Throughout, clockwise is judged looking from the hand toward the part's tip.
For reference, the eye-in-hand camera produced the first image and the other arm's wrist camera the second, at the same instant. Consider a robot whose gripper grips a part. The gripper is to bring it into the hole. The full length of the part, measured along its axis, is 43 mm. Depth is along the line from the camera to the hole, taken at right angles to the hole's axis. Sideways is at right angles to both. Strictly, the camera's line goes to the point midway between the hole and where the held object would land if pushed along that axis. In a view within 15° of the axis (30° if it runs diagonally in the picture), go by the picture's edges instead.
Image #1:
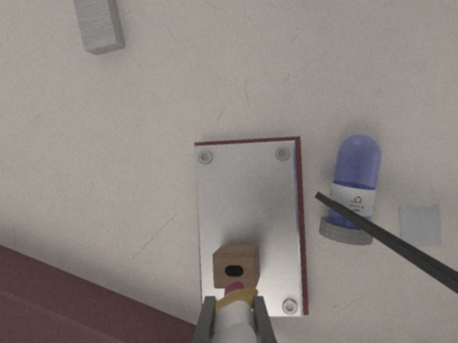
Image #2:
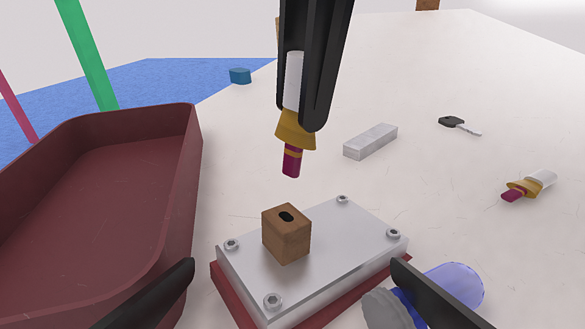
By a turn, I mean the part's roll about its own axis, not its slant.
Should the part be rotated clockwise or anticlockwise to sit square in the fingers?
clockwise
